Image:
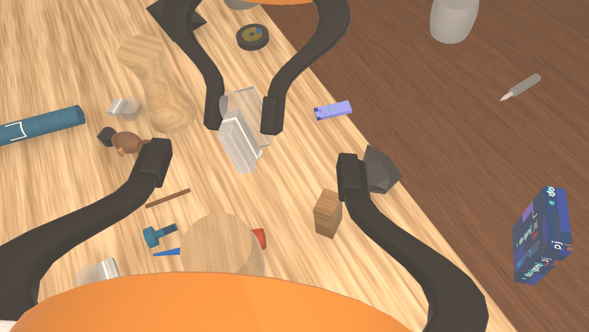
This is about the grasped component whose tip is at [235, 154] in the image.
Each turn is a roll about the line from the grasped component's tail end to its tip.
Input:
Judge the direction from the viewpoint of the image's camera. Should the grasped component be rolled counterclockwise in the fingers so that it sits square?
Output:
No
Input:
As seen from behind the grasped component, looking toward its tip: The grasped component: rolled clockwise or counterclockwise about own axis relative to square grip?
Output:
Clockwise
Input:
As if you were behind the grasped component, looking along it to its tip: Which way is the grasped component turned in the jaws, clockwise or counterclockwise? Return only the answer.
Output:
Clockwise
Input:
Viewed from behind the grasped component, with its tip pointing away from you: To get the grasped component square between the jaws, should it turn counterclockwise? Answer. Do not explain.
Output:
Yes
